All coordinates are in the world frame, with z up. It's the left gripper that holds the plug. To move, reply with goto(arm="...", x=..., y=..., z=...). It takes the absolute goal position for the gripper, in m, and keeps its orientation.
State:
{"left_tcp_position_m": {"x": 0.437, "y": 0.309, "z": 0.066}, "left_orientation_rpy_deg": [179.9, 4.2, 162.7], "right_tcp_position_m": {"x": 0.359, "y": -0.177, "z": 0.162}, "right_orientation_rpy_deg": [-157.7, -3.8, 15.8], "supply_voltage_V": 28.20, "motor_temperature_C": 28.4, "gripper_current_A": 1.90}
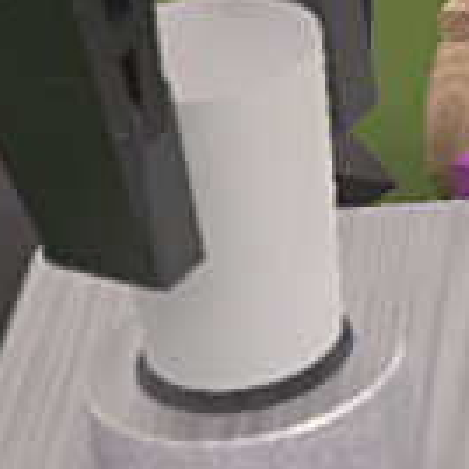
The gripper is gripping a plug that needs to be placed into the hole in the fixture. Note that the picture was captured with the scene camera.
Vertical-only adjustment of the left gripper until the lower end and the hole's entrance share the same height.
goto(arm="left", x=0.437, y=0.309, z=0.064)

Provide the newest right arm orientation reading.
[-157.7, -3.8, 15.8]
